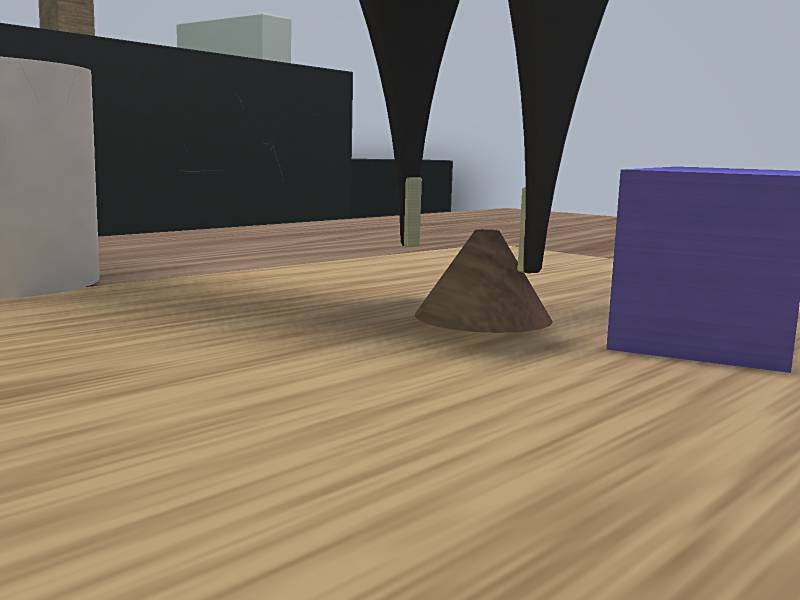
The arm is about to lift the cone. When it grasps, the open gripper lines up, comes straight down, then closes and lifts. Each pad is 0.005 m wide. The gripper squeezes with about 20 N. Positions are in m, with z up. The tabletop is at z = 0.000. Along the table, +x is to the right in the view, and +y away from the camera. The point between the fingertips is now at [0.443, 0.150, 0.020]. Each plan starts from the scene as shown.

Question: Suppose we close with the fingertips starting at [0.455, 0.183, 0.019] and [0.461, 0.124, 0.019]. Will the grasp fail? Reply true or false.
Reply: true

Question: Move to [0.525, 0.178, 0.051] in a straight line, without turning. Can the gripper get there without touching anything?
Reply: No

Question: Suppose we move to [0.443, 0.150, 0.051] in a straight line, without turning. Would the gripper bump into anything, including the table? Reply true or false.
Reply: false
